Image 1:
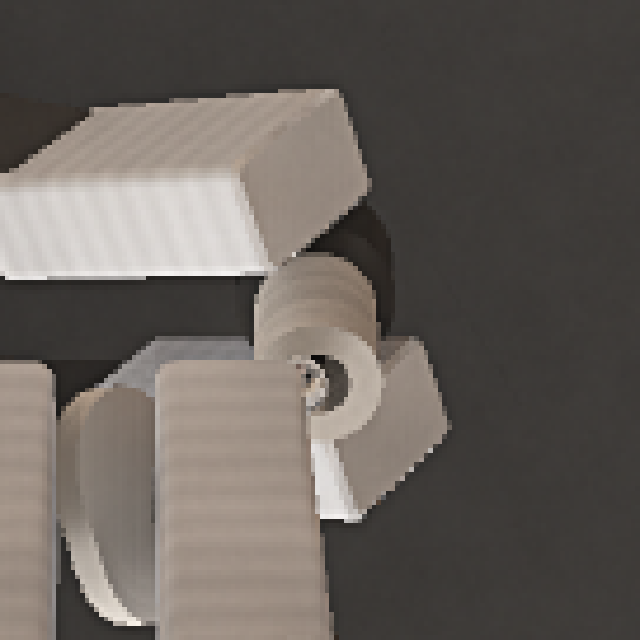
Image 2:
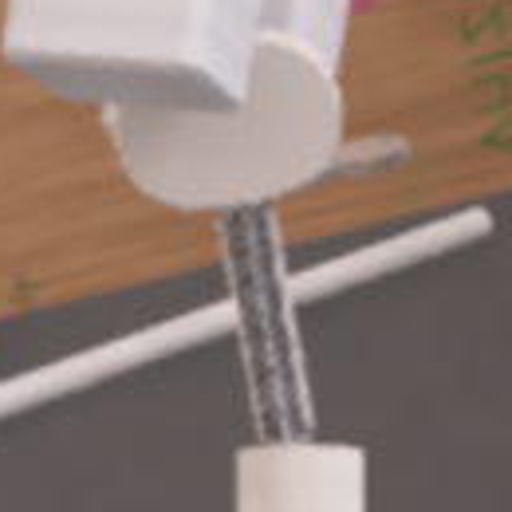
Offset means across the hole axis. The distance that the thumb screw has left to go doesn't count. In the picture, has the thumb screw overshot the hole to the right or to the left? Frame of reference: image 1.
It has overshot to the left.
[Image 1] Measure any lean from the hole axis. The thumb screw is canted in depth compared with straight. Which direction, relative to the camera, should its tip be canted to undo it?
Toward the camera
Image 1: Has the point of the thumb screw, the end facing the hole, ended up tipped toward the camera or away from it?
Away from it
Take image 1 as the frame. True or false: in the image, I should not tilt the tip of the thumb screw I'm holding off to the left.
False
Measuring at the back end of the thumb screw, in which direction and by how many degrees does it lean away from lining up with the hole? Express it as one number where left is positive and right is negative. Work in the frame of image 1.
+29°
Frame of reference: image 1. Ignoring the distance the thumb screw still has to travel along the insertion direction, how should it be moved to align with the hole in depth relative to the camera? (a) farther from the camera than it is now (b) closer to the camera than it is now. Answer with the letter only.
a
